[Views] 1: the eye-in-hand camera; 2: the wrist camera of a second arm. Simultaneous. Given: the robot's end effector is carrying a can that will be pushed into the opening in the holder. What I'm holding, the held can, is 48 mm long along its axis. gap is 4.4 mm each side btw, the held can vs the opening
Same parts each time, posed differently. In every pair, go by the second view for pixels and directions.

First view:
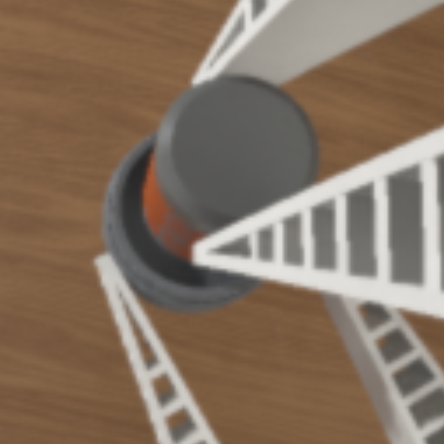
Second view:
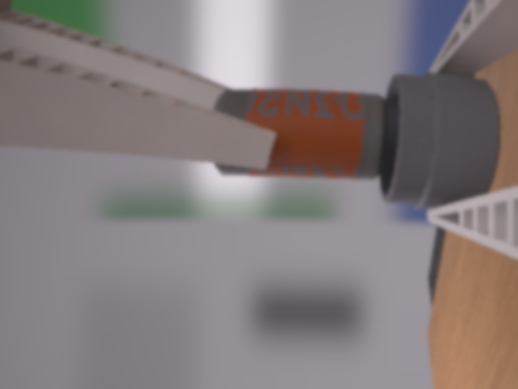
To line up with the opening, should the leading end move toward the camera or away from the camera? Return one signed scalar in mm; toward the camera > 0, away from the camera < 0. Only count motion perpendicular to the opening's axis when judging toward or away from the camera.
0.0
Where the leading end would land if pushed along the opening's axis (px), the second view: (388, 137)

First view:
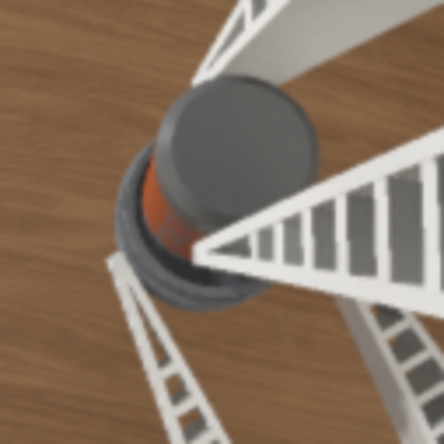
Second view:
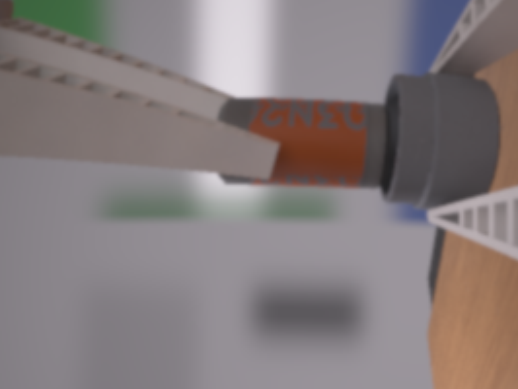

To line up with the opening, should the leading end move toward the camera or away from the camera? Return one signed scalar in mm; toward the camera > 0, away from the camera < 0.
0.8
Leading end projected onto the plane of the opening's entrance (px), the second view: (387, 147)
